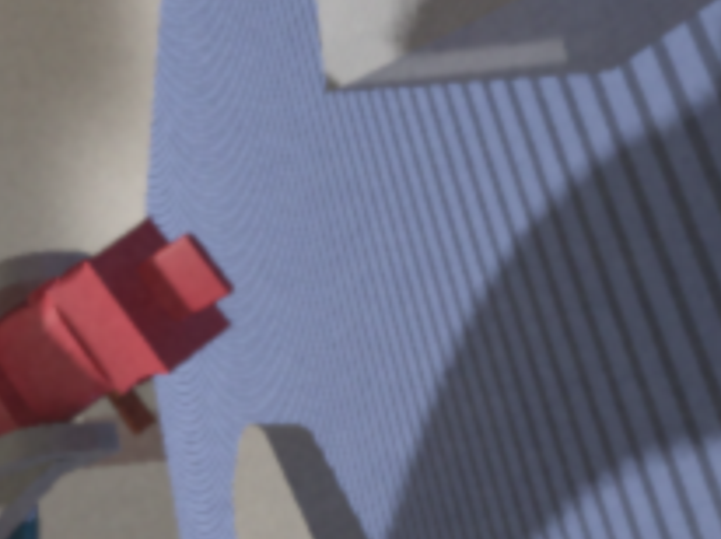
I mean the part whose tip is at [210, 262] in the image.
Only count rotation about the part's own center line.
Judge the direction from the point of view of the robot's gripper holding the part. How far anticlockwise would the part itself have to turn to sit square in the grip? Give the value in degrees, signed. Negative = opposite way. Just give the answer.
30.8
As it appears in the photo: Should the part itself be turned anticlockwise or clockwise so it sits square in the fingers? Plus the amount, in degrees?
30.8 degrees clockwise
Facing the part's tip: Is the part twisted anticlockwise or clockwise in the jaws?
anticlockwise
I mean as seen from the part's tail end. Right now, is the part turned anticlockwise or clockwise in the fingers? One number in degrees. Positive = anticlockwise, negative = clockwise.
-30.8
